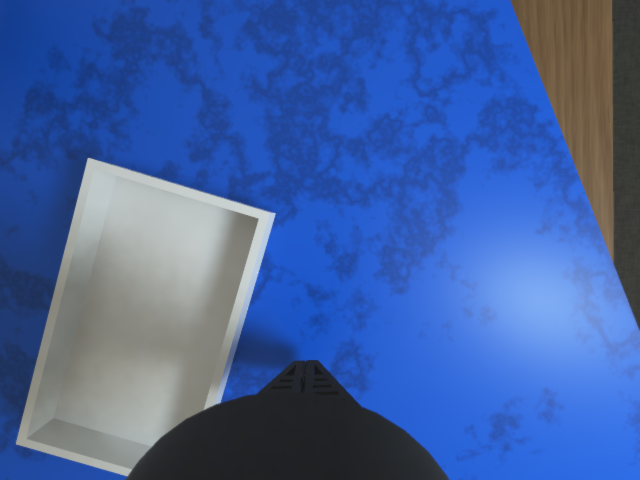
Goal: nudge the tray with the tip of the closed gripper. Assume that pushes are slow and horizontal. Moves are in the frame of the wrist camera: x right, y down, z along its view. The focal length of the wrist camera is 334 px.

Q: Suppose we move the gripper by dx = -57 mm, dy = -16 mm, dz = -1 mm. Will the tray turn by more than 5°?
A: No.

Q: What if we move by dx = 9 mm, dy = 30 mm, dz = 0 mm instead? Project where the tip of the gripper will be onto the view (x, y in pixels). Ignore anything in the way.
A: (324, 433)

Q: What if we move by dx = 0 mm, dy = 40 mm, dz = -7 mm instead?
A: (305, 463)

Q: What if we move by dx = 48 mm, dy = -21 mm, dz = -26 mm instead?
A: (421, 345)

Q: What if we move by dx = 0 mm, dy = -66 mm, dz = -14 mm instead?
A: (305, 236)
